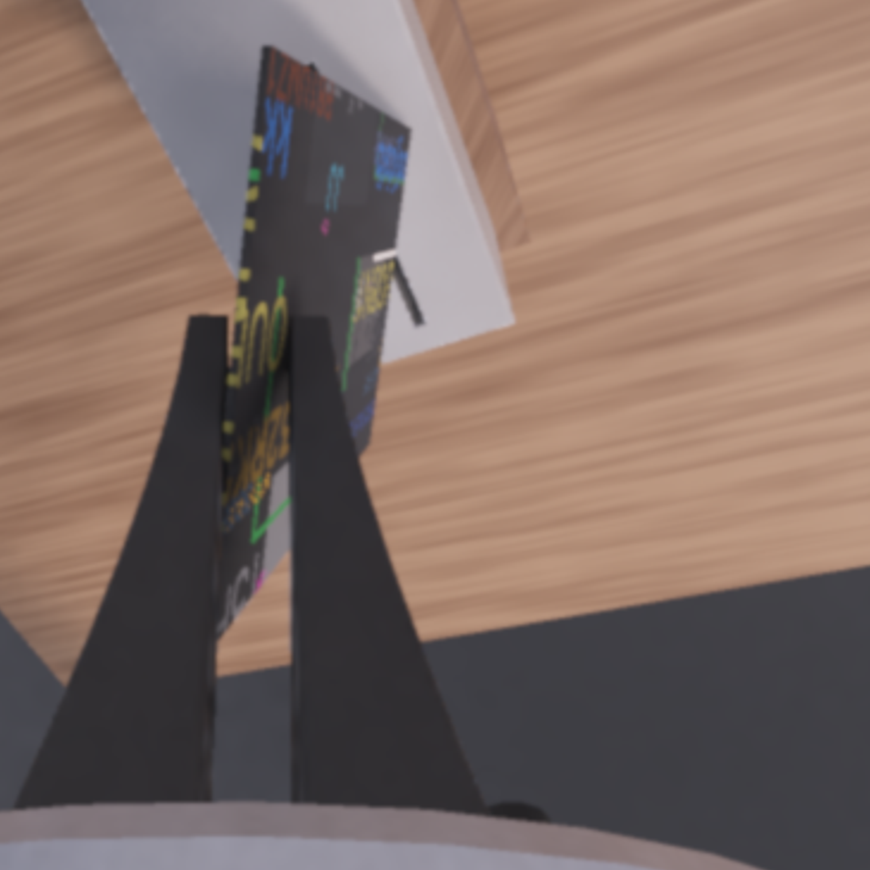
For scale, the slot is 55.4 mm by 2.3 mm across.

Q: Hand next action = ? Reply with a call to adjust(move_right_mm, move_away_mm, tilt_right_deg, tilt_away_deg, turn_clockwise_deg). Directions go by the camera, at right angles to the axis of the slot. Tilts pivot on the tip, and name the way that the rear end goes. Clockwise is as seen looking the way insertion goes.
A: adjust(-2.7, -8.9, 10, 30, -26)
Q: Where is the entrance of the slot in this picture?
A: (368, 206)
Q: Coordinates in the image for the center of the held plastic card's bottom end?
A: (388, 291)
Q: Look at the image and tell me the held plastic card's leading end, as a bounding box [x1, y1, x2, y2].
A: [366, 137, 411, 436]
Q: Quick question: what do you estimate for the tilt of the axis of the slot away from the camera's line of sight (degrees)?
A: 29
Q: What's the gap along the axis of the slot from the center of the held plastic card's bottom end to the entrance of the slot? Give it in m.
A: 0.0135 m
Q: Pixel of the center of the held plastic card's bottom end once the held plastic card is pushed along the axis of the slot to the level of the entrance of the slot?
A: (385, 249)
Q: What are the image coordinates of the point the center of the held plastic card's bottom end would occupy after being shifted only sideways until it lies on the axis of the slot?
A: (370, 247)
